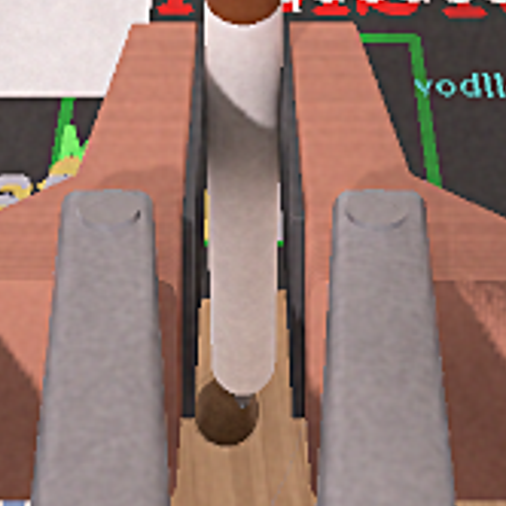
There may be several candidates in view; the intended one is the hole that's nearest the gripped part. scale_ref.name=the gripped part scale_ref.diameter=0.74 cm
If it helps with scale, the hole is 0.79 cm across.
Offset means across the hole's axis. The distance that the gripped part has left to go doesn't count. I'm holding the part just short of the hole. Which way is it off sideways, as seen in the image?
Right.
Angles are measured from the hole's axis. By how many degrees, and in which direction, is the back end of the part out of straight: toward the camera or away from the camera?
4°, toward the camera
